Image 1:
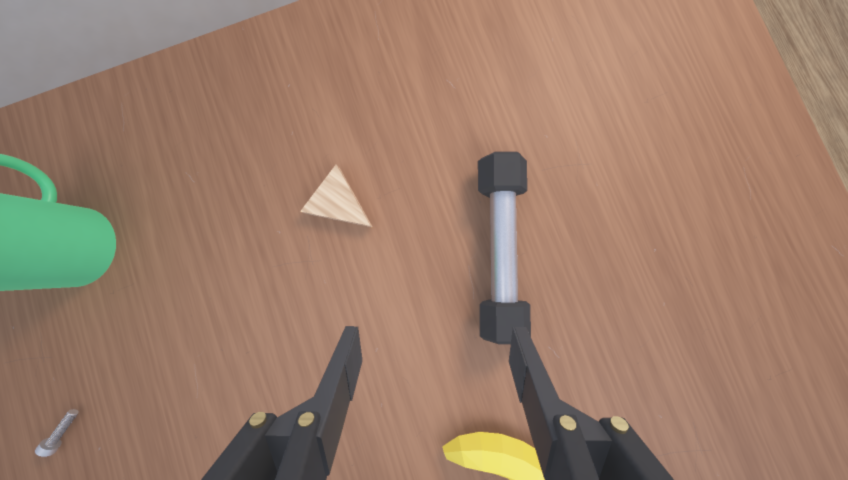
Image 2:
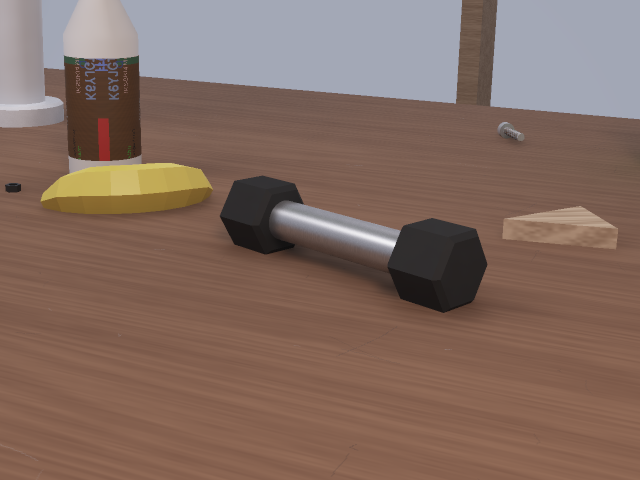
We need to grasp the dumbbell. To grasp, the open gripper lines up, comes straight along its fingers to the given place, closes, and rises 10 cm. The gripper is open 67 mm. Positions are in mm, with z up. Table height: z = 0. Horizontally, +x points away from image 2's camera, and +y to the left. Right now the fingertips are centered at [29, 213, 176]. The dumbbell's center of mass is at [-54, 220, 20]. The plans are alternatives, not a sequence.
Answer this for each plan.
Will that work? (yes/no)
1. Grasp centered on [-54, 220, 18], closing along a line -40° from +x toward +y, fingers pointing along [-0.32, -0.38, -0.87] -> yes
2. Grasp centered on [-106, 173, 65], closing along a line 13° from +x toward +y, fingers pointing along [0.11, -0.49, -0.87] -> no
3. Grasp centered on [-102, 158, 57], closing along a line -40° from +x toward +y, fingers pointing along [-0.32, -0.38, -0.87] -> no
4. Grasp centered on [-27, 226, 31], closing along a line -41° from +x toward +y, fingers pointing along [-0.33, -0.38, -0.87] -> no
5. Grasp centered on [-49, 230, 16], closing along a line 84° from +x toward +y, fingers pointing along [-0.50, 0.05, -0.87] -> no
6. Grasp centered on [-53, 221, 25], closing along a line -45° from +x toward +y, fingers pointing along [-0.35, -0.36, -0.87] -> yes
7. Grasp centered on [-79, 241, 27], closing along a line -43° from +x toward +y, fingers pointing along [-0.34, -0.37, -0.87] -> no
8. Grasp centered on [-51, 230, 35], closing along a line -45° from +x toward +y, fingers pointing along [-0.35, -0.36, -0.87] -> no
